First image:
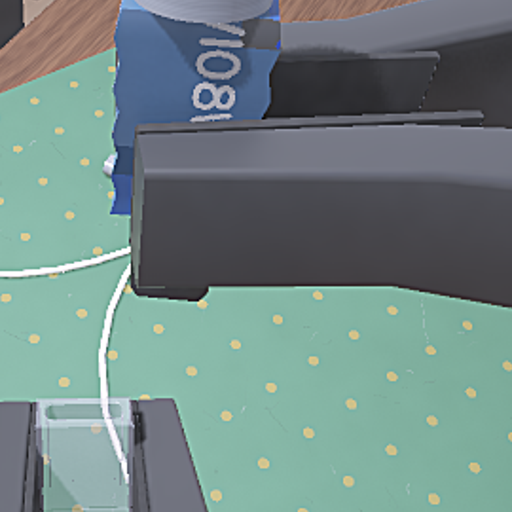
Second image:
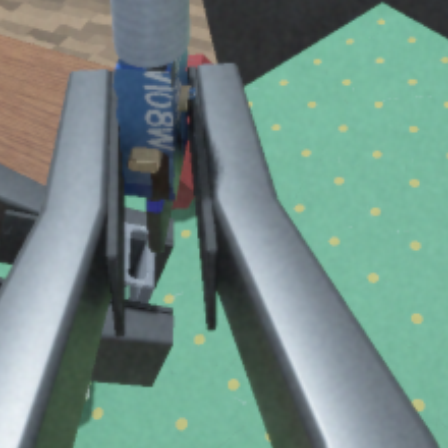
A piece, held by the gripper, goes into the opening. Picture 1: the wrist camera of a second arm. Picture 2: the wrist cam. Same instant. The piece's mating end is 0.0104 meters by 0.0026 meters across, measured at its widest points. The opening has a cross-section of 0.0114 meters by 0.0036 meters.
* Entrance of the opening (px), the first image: (84, 410)
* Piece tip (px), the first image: (168, 293)
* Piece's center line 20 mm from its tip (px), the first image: (181, 171)
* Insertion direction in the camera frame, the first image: [-0.01, 0.83, 0.56]
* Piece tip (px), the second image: (161, 231)
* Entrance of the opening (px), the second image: (139, 253)
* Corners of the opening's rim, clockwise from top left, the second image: (131, 228), (149, 232), (147, 280), (128, 276)
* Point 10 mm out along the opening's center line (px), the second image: (152, 220)
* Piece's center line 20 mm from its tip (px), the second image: (156, 143)
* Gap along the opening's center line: 20.5 mm
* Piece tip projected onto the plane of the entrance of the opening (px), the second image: (131, 304)
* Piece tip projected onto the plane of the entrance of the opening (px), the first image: (160, 412)
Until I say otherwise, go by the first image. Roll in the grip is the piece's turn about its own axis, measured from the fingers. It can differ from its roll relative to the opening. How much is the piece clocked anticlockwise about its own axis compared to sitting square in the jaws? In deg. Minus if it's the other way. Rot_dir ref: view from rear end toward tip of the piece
-12
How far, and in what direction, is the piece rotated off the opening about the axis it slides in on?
9 degrees clockwise
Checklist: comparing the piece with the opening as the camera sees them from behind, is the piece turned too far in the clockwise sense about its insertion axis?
Yes
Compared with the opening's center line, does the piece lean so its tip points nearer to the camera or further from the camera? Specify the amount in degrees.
17° further
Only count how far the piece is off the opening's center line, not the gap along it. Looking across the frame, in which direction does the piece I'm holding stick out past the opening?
To the right.
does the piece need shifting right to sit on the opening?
no
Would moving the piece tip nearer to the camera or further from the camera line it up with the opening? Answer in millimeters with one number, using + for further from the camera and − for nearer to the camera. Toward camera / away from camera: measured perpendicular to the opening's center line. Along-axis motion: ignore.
+0.1
